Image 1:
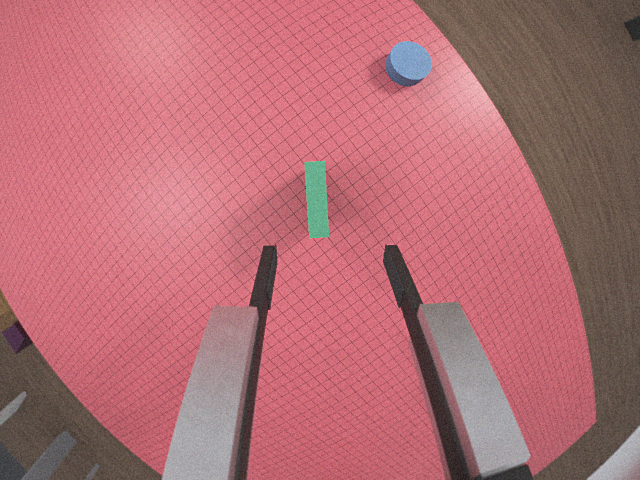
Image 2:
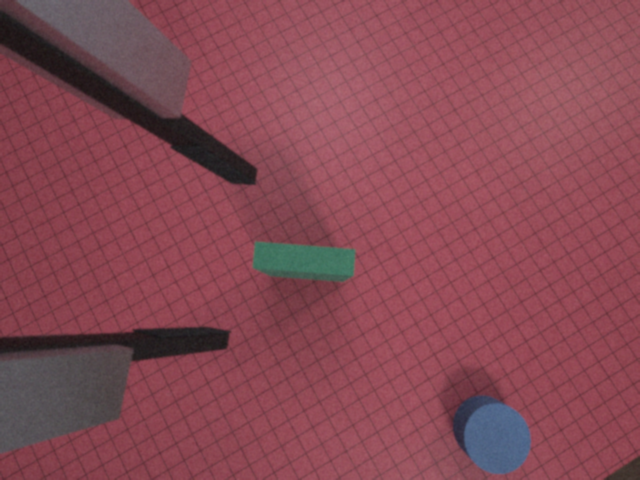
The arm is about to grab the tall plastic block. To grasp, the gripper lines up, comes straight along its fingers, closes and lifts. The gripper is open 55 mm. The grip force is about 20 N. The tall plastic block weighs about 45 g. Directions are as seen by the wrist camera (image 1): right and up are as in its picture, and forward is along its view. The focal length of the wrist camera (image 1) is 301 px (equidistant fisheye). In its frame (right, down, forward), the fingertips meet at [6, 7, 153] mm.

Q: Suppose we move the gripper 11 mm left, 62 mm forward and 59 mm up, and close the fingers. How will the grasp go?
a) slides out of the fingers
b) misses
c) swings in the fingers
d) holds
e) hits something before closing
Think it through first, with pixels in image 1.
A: Open fingertips: [274, 168] and [350, 168]
Their height above the table: 50 mm
Way in: clear.
The fingers overlap it by 31 mm from their tips.
Width at the pads: 13 mm
Once gripped, the pads press on it head-on.
Weight: about 45 g
Center of mass: [315, 197]
The pads can hold that.
Answer: d
